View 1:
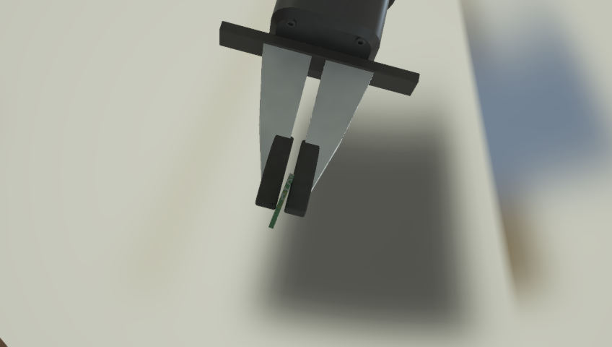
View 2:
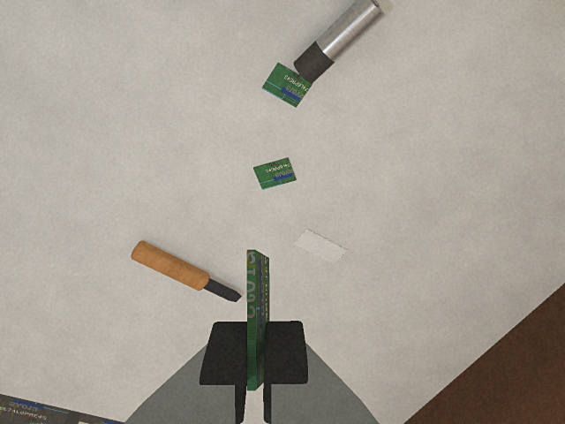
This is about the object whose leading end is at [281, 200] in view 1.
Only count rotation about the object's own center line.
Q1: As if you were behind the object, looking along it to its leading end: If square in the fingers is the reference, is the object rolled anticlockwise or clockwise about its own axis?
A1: anticlockwise

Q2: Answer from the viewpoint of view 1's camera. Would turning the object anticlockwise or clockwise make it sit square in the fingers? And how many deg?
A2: anticlockwise, 7°

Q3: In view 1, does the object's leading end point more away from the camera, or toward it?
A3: toward

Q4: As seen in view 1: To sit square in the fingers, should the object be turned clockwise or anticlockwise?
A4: anticlockwise
